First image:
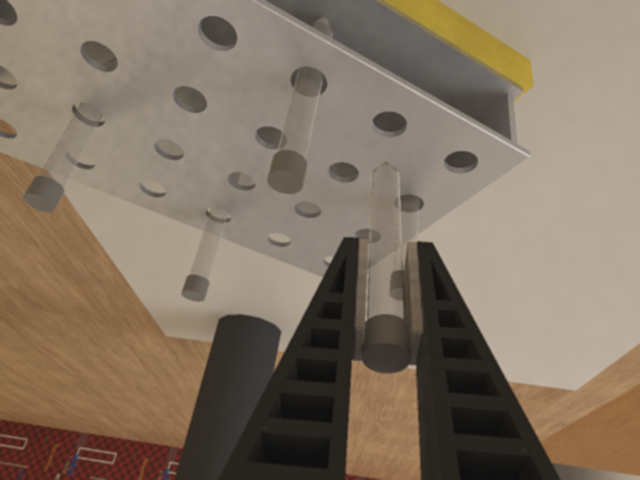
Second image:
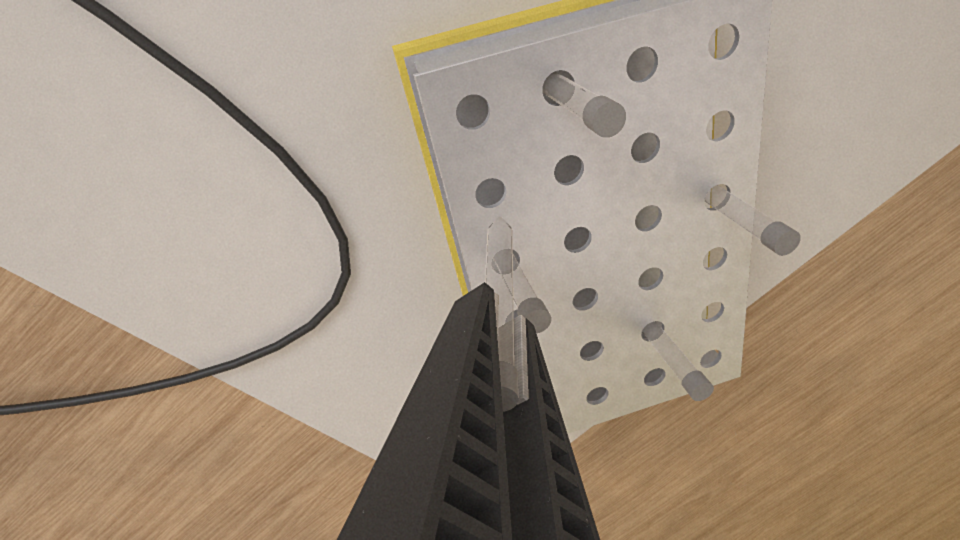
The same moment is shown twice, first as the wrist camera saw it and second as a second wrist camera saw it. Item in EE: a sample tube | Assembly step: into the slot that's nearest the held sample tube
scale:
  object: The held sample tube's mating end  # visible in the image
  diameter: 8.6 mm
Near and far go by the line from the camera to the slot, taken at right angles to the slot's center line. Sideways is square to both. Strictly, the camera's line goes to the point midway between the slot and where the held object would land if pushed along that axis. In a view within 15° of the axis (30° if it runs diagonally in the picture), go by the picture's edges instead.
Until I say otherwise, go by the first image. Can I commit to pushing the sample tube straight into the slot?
No. Tilt the sample tube's back end 3.2° left and 16.9° farther from the camera, pivoting on its tip. Shift the sample tube 2.0 mm farther from the camera. Then slide it straight in.

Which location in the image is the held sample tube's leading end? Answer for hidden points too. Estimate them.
(385, 163)

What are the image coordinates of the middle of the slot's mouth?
(389, 124)

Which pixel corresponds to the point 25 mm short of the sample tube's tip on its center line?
(385, 209)

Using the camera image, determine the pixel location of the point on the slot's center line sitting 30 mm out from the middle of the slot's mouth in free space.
(382, 191)

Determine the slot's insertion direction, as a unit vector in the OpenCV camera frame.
[0.14, -0.83, 0.54]

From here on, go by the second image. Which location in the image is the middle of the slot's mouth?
(490, 193)

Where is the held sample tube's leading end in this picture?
(500, 218)

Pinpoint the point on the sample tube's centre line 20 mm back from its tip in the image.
(499, 253)

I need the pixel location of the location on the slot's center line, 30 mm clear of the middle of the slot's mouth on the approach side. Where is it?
(511, 227)

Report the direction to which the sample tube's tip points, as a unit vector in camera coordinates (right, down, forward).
[0.04, -0.64, 0.77]

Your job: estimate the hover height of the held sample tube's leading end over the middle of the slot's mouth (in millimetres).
20.1

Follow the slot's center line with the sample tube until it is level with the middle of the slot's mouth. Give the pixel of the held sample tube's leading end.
(487, 197)

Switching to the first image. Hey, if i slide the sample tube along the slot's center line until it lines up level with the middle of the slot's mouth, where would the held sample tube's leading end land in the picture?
(389, 120)

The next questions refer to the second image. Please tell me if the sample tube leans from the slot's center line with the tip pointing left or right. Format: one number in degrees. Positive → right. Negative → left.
17.1

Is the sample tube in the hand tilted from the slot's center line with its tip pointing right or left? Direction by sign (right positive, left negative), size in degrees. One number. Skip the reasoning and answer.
17.1

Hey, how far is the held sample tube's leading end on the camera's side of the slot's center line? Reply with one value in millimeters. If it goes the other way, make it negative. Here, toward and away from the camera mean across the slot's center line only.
-0.5

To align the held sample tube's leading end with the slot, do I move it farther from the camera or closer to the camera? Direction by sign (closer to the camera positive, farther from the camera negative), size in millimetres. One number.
0.5
